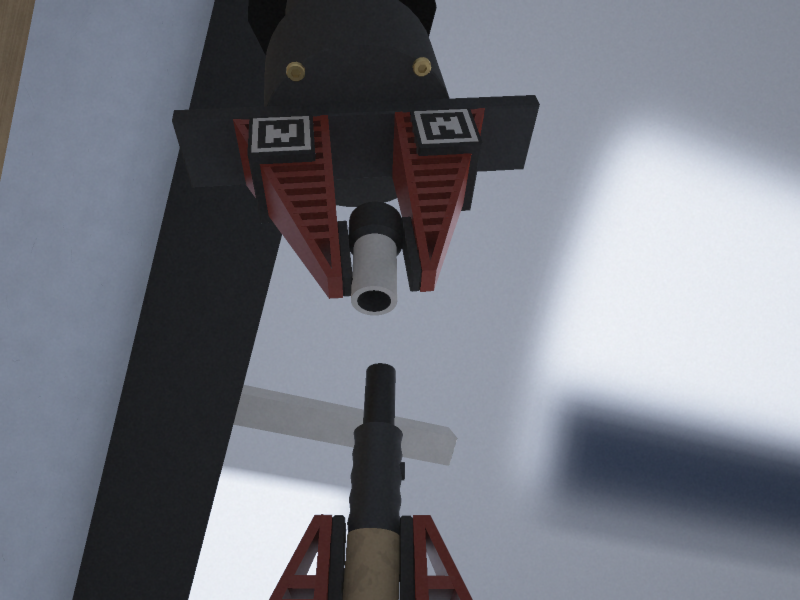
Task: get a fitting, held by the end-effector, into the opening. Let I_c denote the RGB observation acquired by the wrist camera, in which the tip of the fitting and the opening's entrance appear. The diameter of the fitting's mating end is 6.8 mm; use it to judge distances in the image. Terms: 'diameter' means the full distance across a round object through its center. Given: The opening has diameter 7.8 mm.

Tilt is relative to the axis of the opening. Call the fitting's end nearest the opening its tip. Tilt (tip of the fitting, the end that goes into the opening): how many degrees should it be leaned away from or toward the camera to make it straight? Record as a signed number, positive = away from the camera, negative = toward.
3°
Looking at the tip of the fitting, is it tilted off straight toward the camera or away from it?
Toward
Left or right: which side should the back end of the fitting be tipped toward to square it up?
Right
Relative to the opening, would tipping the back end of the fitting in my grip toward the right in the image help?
Yes
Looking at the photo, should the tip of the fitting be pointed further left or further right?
It should be pointed further left.
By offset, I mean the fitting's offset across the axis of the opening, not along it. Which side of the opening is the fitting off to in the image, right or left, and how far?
Right, 2 mm
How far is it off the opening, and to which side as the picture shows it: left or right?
2 mm to the right
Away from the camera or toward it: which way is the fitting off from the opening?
away
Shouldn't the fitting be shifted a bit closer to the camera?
Yes
